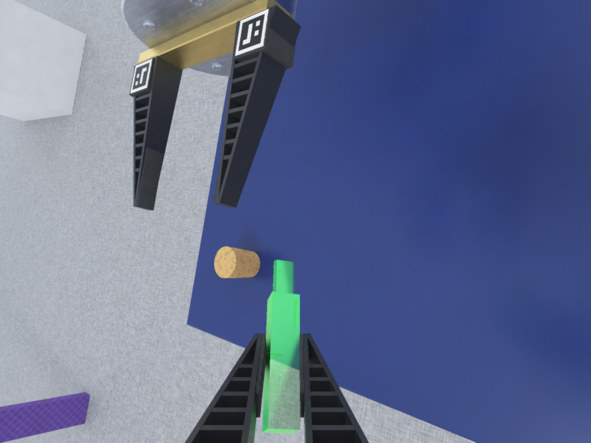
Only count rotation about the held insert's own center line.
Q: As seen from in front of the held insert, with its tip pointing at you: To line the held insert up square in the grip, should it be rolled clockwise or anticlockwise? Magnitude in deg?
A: Clockwise, 16°
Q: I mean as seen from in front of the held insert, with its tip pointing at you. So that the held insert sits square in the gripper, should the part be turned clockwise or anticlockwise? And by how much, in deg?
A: Clockwise, 16°
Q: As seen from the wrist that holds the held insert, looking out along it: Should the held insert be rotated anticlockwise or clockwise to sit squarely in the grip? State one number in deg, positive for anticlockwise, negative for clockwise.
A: 16
